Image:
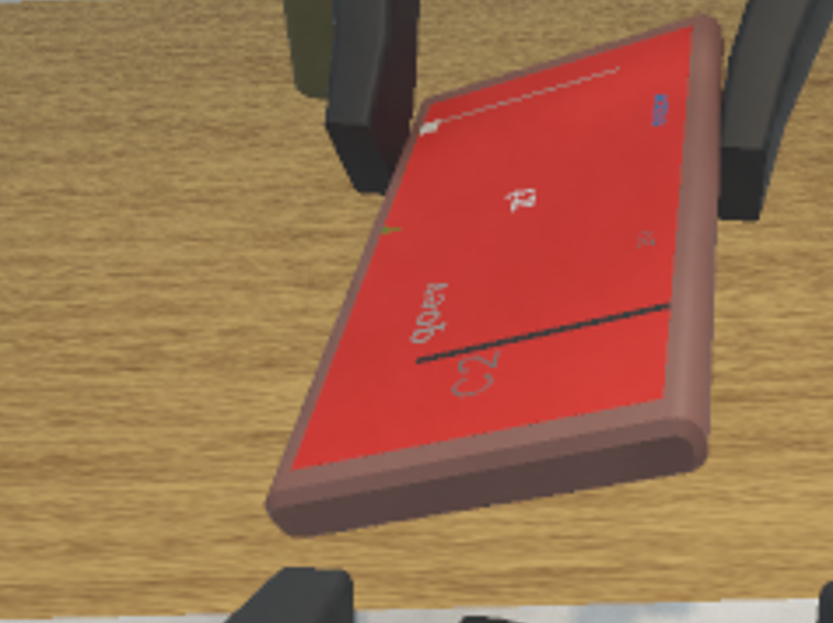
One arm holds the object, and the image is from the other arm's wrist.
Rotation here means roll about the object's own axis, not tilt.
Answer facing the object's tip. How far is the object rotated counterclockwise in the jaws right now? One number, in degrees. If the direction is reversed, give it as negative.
17

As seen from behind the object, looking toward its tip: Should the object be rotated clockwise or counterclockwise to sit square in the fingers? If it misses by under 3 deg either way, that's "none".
Counterclockwise

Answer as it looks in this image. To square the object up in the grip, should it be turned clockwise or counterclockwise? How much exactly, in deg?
Clockwise, 17 deg
